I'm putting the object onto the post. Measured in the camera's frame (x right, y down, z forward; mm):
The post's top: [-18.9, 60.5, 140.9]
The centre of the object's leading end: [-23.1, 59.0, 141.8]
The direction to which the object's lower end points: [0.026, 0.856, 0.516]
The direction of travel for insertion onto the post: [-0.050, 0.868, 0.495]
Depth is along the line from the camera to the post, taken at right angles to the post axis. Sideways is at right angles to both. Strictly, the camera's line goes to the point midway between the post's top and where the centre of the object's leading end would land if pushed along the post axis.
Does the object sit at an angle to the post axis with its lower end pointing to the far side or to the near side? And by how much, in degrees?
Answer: 1° to the far side
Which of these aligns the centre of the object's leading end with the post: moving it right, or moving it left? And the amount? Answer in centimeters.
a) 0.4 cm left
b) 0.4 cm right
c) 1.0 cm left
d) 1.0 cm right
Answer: b
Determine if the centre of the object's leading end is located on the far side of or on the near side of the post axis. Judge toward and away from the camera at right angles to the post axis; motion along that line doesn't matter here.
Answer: far side
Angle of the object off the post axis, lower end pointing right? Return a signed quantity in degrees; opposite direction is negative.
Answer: +5
